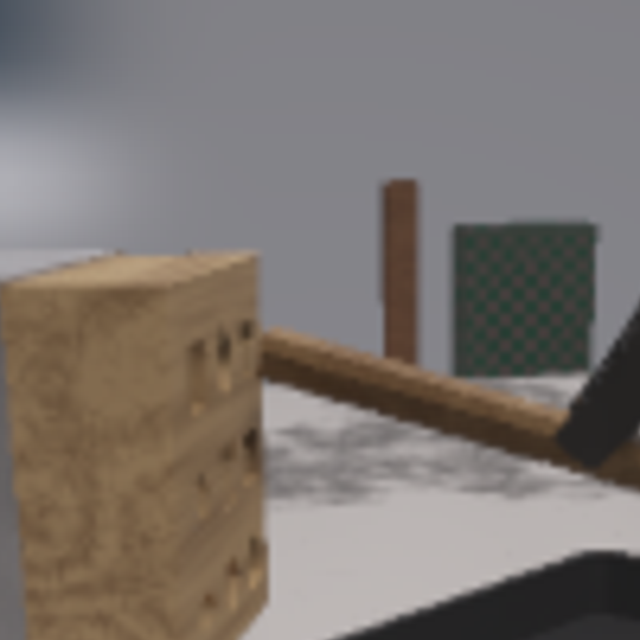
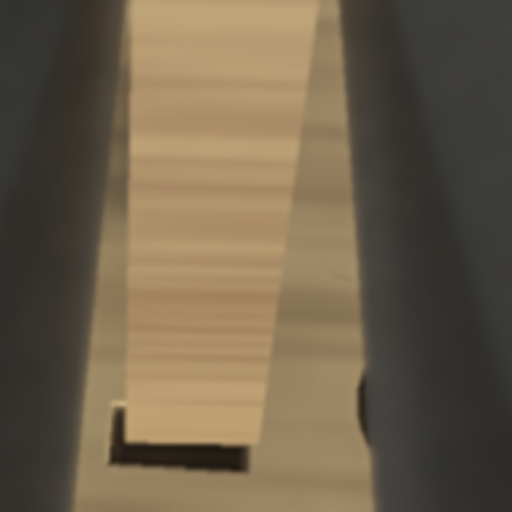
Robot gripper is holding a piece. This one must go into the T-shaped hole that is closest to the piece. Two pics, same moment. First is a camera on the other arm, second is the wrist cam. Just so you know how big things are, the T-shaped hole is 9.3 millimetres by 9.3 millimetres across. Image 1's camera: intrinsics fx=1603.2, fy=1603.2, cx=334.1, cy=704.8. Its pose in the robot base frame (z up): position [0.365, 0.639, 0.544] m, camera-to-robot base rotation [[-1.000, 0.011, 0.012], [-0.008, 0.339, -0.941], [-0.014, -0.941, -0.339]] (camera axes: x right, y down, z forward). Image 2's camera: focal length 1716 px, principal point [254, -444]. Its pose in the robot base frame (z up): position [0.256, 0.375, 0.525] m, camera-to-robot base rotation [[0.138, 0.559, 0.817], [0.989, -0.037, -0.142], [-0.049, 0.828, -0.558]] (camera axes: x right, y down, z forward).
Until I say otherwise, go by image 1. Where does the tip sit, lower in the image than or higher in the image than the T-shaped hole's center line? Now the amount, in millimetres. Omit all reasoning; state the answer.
lower, 0.6 mm
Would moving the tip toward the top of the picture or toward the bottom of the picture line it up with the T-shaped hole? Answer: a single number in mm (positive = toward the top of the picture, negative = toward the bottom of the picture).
0.6
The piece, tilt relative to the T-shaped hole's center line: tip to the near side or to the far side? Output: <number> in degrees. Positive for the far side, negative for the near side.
-2
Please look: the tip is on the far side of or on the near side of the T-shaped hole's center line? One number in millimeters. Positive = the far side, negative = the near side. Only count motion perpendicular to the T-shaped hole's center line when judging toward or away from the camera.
-0.6
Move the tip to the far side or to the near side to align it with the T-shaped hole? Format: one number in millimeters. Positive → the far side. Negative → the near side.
0.6
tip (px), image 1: [262, 353]
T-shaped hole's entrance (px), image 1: [247, 349]
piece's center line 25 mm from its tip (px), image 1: [397, 393]
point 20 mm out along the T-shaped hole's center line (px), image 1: [359, 350]
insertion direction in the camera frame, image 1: [-0.98, -0.05, 0.18]
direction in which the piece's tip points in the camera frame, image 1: [-0.95, -0.30, 0.09]
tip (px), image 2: [193, 377]
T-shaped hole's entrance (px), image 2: [182, 391]
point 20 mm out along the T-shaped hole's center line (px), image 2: [182, 338]
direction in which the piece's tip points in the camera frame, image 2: [-0.06, 0.76, 0.65]
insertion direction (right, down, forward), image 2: [-0.04, 0.56, 0.83]
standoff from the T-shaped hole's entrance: 2.7 mm
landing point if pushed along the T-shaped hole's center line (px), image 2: [193, 383]
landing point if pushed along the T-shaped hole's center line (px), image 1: [247, 352]
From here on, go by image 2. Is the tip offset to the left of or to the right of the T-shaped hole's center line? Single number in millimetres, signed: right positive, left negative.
0.7
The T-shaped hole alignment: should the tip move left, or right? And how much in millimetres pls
left, 0.7 mm
